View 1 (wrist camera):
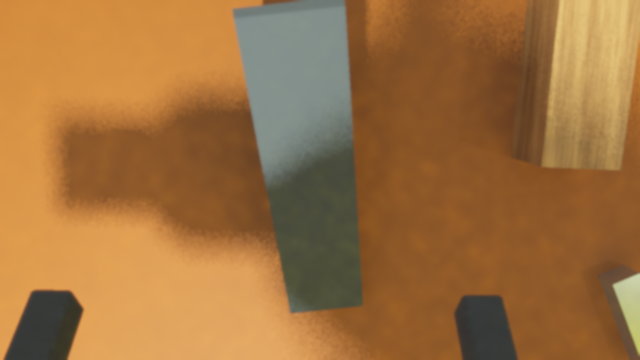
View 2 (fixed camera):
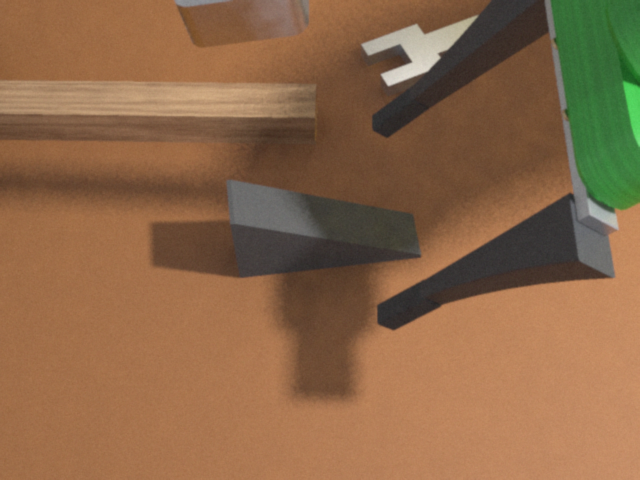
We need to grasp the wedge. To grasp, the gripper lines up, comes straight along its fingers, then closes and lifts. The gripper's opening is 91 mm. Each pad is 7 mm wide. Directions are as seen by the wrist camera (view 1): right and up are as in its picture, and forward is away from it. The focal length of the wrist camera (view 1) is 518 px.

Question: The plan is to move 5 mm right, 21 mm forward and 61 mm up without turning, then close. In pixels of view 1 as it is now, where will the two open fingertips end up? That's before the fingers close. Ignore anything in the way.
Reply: (132, 65) and (455, 71)

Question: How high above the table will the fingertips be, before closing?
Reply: 12 mm

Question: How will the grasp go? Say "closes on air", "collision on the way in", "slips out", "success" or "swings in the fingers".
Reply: success

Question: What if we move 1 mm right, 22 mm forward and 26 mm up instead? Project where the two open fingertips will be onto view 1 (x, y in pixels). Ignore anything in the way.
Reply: (120, 191) and (440, 195)

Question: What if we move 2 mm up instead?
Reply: (79, 292) and (457, 296)
